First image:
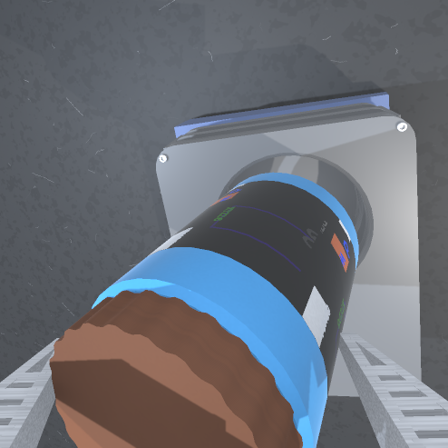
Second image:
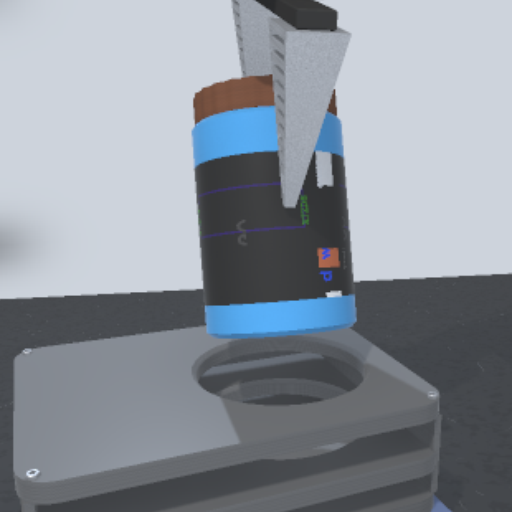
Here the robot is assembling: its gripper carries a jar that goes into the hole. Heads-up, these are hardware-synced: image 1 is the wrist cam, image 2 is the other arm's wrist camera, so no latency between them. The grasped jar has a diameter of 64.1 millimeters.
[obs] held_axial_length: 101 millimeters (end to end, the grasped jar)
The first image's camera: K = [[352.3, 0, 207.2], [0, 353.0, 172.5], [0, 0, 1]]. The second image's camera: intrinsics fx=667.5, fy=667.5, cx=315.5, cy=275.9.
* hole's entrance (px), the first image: x=290, y=227
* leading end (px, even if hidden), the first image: x=282, y=238
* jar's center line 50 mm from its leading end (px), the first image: x=239, y=305
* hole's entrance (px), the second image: x=281, y=365
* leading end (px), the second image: x=282, y=330
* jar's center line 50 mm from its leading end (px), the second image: x=273, y=214
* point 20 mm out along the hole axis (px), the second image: x=280, y=321
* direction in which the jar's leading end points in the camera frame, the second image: [0.08, 1.00, -0.01]
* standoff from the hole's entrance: 15 mm
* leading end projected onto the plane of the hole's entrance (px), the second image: x=282, y=362
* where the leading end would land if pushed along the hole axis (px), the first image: x=283, y=224
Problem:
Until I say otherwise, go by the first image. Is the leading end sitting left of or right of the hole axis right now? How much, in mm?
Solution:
left, 3 mm
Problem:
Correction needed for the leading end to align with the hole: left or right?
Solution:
right
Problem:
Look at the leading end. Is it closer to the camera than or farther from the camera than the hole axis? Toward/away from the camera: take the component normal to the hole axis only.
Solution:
closer
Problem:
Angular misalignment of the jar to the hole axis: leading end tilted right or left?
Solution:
right
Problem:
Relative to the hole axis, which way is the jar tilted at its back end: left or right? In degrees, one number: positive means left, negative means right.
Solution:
16
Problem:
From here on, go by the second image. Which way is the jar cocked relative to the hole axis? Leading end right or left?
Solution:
right
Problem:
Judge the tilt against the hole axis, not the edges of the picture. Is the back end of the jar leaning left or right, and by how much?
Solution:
Left, 4°
